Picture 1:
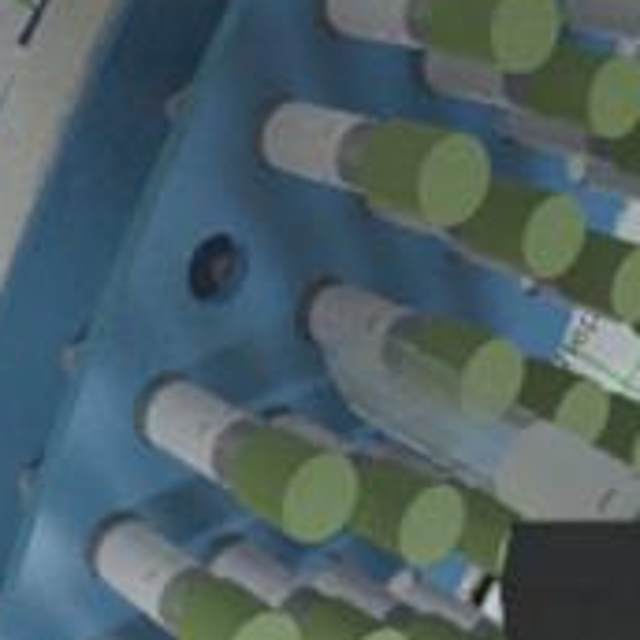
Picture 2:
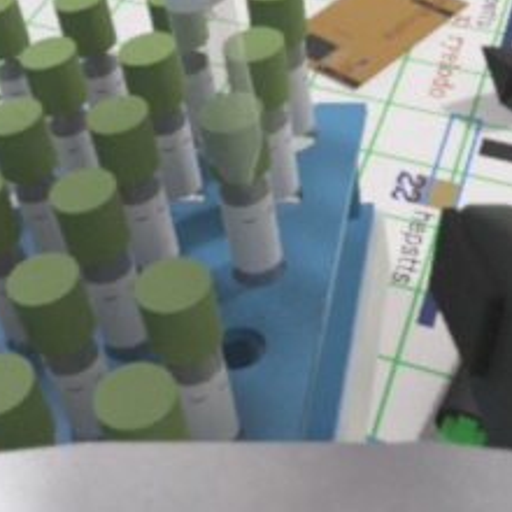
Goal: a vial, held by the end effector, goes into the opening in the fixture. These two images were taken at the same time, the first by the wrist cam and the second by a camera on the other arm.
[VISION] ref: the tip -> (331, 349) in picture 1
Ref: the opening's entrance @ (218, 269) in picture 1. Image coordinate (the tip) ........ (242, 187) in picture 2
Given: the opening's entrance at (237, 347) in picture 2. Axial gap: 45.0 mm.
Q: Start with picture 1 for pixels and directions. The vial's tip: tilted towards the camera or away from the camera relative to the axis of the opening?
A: towards
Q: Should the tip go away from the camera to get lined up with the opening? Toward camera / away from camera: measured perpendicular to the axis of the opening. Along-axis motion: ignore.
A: yes
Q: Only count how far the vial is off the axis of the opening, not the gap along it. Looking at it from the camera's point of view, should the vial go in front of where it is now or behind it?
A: behind
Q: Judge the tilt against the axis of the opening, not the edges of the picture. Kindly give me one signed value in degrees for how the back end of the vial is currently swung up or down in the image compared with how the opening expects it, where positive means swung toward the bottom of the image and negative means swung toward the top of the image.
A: +4°
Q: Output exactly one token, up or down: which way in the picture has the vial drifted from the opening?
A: down
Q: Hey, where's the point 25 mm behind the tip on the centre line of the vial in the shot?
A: (440, 412)
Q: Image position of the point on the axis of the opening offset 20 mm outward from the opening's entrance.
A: (281, 295)
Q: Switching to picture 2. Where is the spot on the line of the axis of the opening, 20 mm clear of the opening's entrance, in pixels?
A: (224, 287)
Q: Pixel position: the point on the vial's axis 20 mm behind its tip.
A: (222, 104)
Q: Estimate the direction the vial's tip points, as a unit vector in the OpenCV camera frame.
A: [0.26, 0.76, 0.60]
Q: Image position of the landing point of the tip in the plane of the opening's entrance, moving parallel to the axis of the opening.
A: (269, 334)
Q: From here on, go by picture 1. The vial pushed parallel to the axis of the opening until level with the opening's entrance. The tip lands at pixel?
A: (180, 283)
